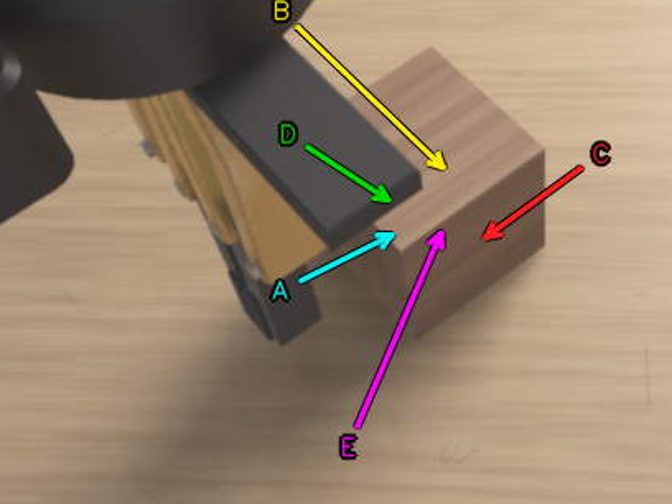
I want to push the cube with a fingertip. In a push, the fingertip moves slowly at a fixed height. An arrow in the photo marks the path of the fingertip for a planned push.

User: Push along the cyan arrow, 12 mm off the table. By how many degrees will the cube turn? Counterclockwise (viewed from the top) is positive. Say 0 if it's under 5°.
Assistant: 0
